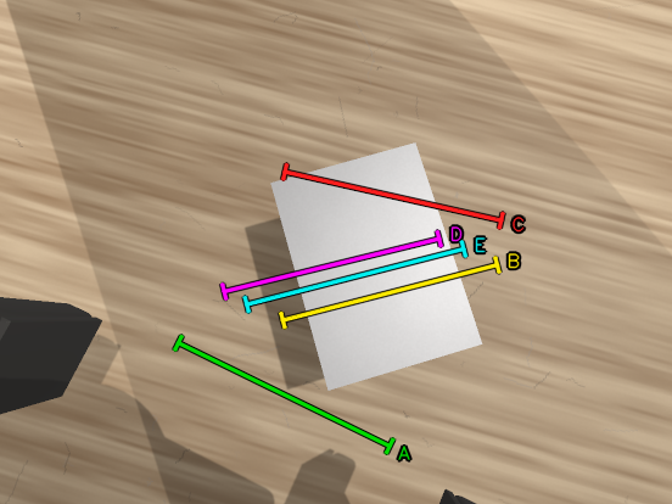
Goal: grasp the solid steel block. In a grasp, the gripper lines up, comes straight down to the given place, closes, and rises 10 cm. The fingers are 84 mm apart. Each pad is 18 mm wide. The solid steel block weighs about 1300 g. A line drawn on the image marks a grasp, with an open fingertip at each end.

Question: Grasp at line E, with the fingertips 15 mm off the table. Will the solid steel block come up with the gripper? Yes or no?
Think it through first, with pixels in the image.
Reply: Open fingertips: (246, 304) and (463, 248)
Way in: clear.
The fingers overlap it by 40 mm from their tips.
Width at the pads: 46 mm
Once gripped, the pads press on it head-on.
Weight: about 1300 g
Center of mass: (367, 269), 1 mm horizontally from the middle of where it's gripped
The pads can hold that.
Answer: Yes
